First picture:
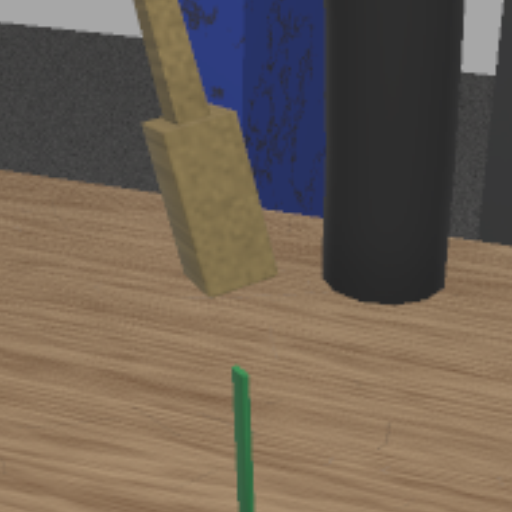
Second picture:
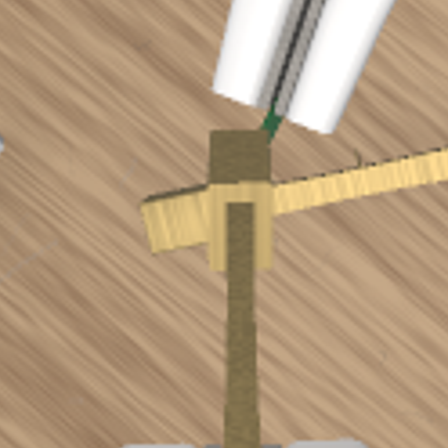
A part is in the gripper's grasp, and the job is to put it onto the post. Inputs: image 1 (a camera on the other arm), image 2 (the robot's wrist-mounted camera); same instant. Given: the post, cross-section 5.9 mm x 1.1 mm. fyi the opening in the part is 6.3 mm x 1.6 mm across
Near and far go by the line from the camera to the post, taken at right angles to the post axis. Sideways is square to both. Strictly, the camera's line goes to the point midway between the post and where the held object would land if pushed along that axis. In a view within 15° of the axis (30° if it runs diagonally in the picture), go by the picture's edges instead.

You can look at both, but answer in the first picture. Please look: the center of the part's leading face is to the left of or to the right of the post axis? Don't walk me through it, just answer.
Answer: Left

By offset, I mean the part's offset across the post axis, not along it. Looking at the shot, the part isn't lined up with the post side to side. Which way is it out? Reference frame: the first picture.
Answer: Left

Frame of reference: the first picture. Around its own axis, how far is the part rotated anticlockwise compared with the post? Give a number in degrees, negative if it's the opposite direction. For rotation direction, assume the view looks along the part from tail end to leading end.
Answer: -1

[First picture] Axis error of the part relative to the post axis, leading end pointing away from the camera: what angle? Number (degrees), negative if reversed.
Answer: 5

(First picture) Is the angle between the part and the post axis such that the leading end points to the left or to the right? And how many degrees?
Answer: 12° right

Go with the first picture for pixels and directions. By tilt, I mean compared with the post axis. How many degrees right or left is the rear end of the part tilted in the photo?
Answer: 12° left.

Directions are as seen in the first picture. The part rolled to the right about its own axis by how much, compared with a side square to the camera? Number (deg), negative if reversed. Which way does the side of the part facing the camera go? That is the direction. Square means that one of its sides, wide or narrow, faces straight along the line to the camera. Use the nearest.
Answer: 11

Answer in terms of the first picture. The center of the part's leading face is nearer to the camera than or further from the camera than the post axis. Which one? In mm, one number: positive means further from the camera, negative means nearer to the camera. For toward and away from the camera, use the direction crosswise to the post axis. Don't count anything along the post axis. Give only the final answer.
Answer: -11.2

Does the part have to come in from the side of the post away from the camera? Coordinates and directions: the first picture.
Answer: No
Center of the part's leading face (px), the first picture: (230, 275)
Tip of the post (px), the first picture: (240, 370)
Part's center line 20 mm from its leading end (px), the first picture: (190, 130)
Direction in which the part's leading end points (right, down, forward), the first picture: [0.24, 0.93, 0.27]
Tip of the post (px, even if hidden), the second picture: (241, 182)
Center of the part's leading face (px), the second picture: (239, 169)
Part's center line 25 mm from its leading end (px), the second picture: (240, 236)
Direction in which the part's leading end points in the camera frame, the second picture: [-0.05, -0.32, 0.95]
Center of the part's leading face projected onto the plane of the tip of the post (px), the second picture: (260, 129)
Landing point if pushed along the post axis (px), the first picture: (235, 394)

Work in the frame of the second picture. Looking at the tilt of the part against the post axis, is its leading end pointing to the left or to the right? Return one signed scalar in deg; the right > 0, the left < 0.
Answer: -11

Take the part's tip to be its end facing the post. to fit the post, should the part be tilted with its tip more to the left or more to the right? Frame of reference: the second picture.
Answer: right

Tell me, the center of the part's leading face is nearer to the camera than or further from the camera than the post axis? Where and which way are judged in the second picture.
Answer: Nearer

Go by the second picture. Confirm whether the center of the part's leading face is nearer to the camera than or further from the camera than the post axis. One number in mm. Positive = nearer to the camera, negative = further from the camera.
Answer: 11.2
